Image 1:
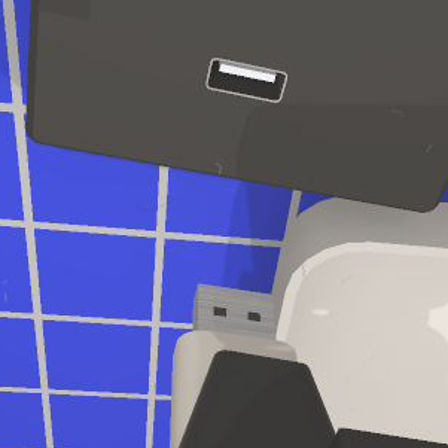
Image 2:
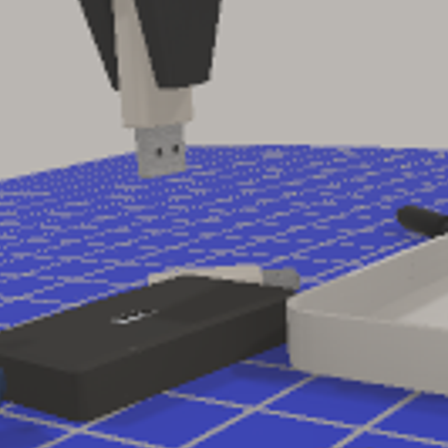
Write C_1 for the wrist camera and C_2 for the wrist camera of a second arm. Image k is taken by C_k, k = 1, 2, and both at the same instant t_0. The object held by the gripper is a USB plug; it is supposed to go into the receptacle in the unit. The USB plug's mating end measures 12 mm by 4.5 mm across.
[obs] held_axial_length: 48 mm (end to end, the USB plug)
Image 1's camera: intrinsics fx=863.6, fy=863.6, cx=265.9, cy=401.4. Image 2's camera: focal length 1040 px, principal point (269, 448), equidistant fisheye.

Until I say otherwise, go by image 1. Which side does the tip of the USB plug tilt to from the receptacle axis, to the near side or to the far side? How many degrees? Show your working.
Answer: If it were straight, the USB plug would be seen about 44° from end-on
It's seen about 44° from end-on
Its back end leans 44 - 44 = 0°
So: 0°

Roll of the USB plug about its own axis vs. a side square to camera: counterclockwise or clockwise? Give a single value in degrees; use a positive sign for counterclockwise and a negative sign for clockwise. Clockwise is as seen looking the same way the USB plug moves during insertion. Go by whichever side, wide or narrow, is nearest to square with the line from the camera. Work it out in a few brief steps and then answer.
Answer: Across its tip, its midline runs from (195, 292) to (270, 303)
Square to the camera, that would run from (194, 299) to (271, 297)
So it's rolled about 14° clockwise
So: -14

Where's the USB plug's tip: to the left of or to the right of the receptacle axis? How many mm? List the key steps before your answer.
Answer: Tip at (233, 298), receptacle at (246, 80)
Gap along the axis ≈ 37.3 mm
Pushed straight in, it lands at (229, 156)
Its miss has a component of 20.5 px left
Scale that way ≈ 5.63 px/mm
Offset = 20.5 / 5.63 = 3.6 mm
So: left, 3.6 mm

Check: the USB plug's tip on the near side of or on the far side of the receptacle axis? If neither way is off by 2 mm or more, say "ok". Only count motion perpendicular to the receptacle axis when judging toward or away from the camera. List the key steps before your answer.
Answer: Image 1: tip at (233, 298), receptacle at (246, 80)
Image 2: tip at (162, 174), receptacle at (132, 316)
Let g be the gap along the axis, d the offset away from image 1's camera, and s the offset to the right in image 1
s ≈ -3.6 mm
In image 1 it looks 31.9 mm out along the axis: 0.51 g + 0.86 d + 0.02 s = 31.9
In image 2 it looks 33.2 mm out along the axis: 0.97 g - 0.14 d + 0.21 s = 33.2
Solving: g = 37.2 mm, d = 15.1 mm
So: far side
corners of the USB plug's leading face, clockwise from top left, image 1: (198, 282), (273, 293), (266, 313), (192, 302)
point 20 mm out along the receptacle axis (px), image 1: (250, 149)
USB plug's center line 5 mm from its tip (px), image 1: (233, 321)
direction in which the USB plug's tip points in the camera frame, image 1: [-0.04, -0.78, 0.63]
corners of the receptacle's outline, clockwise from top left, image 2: (107, 321), (143, 309), (157, 311), (120, 323)
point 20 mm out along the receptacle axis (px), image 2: (125, 240)
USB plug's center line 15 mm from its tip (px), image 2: (157, 112)
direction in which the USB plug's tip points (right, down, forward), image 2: [0.06, 0.92, 0.38]
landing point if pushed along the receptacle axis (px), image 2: (175, 323)
